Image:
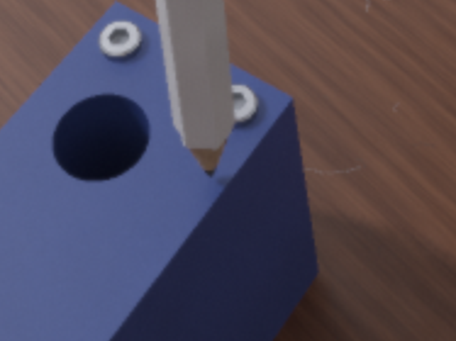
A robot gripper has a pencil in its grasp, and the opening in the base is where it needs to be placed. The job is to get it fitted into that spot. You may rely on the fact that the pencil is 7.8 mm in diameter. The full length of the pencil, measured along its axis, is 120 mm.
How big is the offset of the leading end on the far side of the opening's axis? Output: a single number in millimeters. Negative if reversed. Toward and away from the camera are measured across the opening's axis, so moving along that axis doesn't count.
-11

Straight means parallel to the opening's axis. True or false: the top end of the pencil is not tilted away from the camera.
False

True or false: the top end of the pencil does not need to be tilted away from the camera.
True

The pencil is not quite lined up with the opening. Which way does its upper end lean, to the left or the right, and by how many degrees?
To the right, 3.8°
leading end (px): (210, 174)
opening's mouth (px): (101, 136)
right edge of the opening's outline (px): (148, 121)
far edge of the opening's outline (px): (91, 96)
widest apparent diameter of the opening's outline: 101 px
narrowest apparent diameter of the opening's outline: 84 px
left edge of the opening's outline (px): (52, 151)
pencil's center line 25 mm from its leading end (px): (195, 49)
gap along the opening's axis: 1 mm
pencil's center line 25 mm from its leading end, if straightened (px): (184, 61)
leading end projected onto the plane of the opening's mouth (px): (211, 179)
